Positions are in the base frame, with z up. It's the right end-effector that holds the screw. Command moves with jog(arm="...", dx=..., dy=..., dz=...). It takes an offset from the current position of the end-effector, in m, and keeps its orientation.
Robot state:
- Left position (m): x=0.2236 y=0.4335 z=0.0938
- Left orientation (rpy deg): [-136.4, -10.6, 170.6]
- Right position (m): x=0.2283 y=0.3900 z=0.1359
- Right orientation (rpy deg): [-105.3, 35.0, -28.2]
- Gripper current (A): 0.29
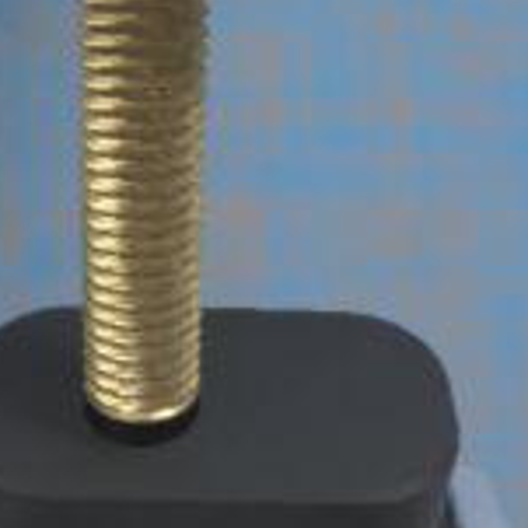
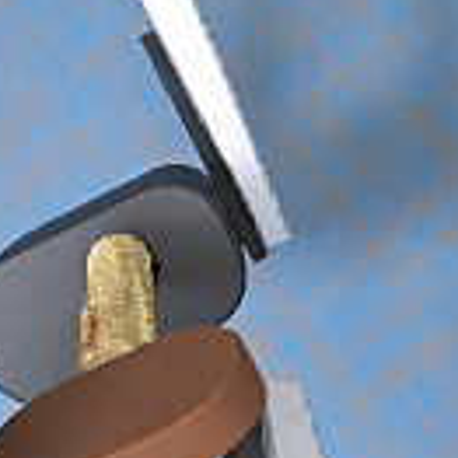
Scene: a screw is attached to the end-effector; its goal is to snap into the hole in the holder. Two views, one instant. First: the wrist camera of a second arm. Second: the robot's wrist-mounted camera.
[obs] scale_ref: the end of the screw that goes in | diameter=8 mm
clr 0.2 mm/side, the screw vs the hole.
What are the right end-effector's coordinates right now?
x=0.2283 y=0.3900 z=0.1359
